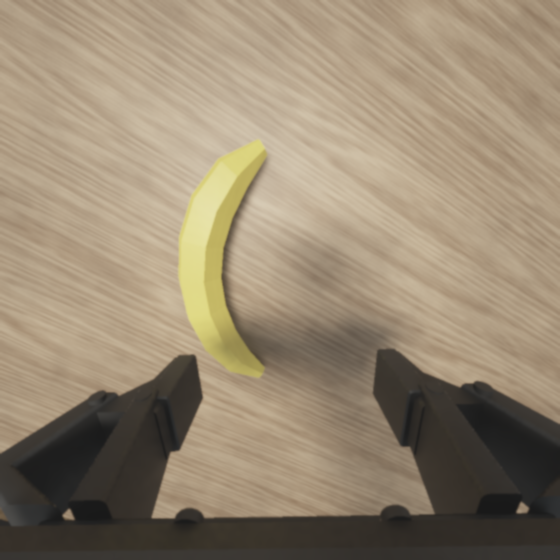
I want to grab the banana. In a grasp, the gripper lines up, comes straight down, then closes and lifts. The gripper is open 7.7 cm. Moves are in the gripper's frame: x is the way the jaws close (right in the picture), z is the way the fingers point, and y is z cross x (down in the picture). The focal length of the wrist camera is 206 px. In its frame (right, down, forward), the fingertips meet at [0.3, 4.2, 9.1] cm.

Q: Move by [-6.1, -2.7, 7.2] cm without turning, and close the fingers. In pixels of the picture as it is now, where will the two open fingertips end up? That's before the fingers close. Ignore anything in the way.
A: [151, 279] and [253, 276]

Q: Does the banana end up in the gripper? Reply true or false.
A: true
